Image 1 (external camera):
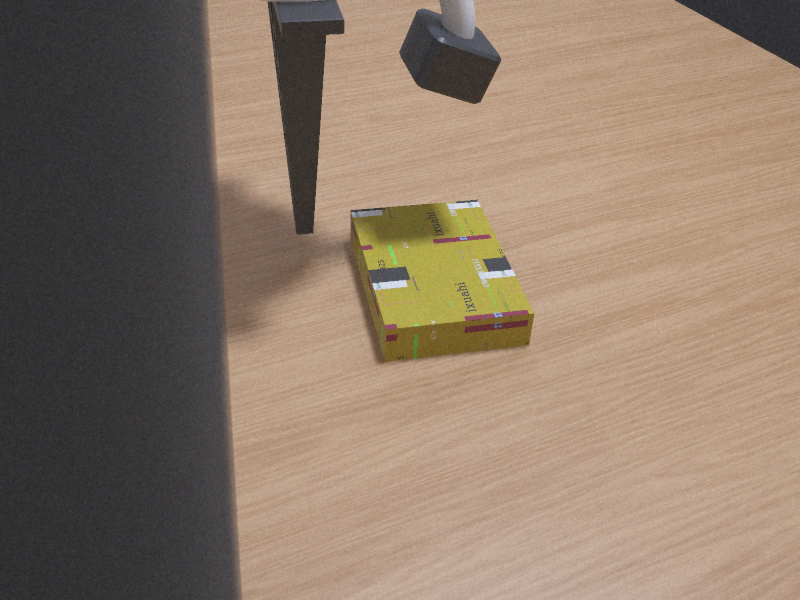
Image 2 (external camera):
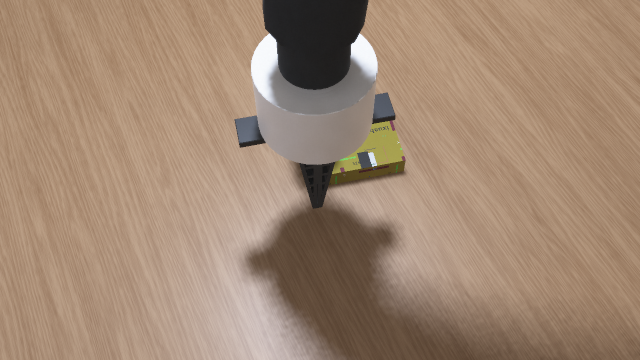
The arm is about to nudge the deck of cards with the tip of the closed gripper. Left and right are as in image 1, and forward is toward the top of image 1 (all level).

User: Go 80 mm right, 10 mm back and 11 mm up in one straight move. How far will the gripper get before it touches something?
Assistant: About 22 mm
